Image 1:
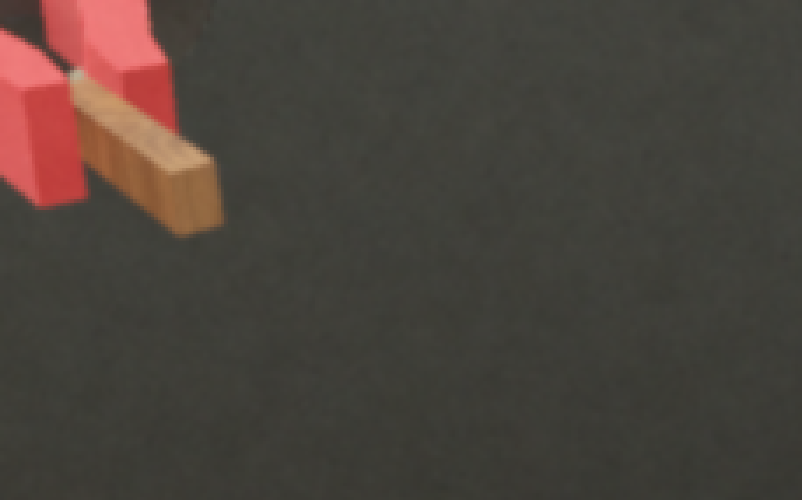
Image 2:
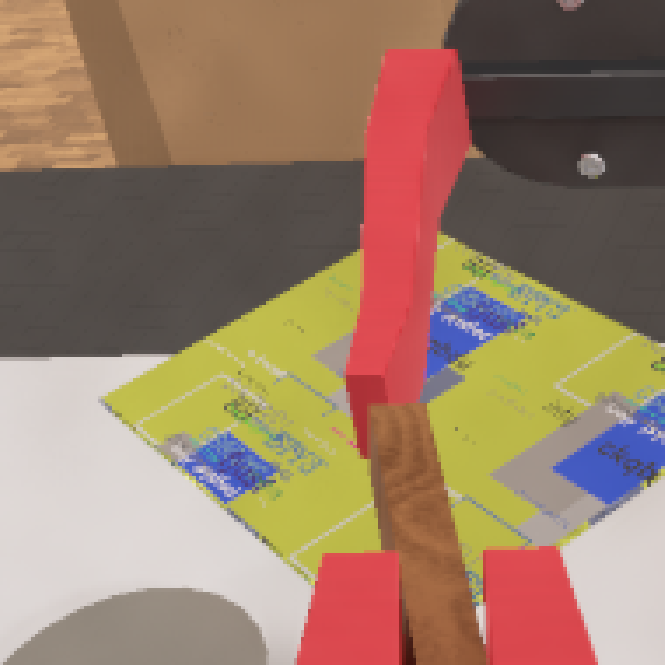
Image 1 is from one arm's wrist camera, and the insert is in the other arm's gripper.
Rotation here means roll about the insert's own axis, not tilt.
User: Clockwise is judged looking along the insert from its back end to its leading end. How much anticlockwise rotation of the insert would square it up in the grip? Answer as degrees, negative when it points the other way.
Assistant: 3
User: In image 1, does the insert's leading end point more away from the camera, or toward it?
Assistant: toward
